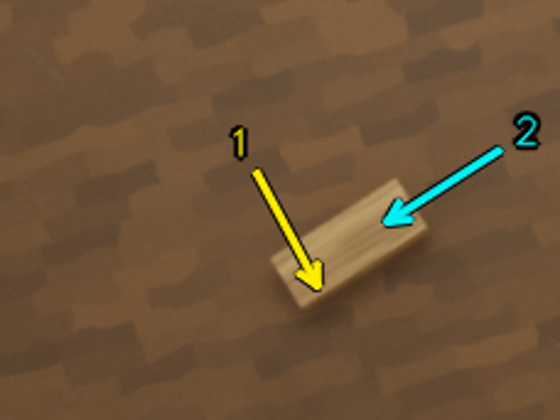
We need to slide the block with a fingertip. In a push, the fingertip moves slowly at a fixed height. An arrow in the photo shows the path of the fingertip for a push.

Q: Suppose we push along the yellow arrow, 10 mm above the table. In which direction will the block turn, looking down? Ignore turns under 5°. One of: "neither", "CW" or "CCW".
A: CCW
